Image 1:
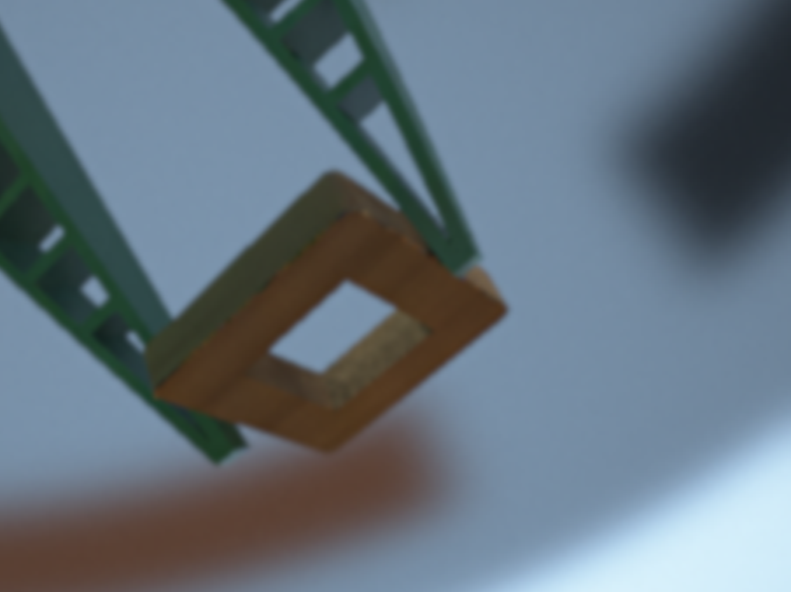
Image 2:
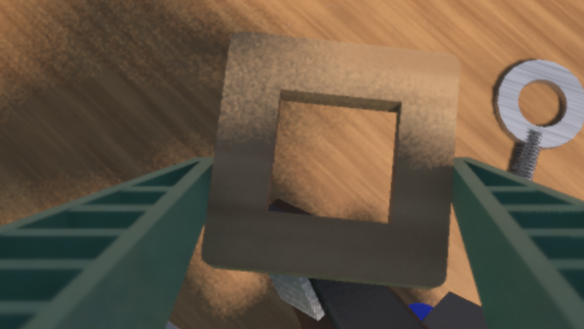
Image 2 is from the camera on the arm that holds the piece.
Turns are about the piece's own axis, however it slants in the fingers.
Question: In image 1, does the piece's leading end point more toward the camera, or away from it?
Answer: Toward
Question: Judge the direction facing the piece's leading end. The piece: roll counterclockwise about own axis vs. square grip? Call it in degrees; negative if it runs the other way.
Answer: +5
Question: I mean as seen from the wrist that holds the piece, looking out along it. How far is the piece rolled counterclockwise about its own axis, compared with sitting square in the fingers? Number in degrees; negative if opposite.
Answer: -5
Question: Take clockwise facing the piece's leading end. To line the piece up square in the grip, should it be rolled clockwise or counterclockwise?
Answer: Clockwise
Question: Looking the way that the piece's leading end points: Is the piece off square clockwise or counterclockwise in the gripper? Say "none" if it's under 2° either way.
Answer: Clockwise
